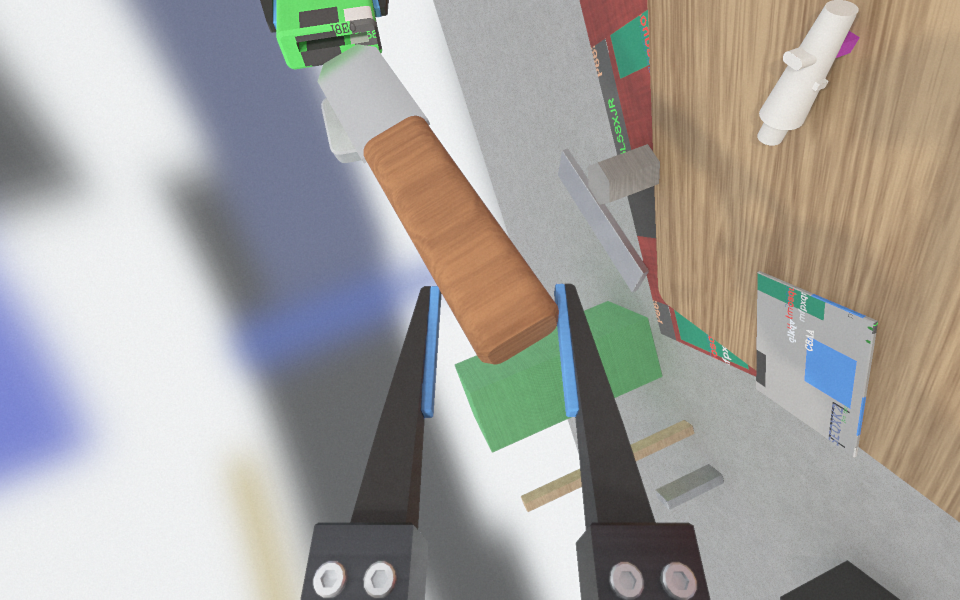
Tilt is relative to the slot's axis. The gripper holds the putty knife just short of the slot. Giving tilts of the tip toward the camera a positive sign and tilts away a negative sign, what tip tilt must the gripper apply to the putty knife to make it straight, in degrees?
+2.4°
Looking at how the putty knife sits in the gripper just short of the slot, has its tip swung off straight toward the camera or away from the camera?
Its tip has swung 2.4° away from the camera.
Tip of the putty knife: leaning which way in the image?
Left
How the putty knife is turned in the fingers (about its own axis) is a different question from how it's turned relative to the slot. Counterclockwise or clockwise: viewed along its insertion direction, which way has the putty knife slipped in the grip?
It has slipped counterclockwise in the grip.
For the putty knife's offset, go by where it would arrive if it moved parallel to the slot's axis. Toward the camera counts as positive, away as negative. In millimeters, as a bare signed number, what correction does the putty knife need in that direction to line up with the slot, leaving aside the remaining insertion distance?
1.6
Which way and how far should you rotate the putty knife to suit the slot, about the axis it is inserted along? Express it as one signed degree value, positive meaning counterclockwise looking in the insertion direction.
-13.3°
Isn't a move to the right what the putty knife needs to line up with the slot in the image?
No
